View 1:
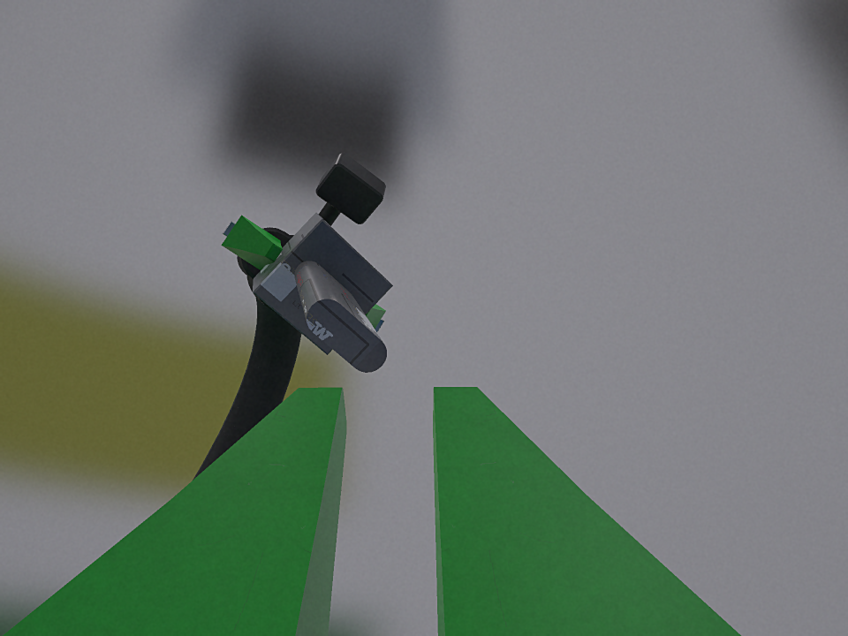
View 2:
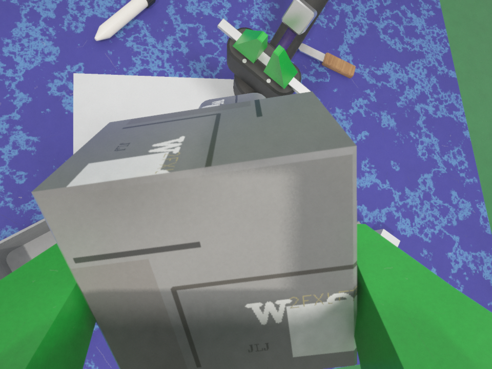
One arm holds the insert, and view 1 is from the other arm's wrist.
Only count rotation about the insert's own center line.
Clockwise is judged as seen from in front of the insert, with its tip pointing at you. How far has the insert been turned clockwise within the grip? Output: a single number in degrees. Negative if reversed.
+9
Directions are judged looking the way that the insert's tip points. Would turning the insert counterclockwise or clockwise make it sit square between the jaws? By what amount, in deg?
clockwise, 9 degrees
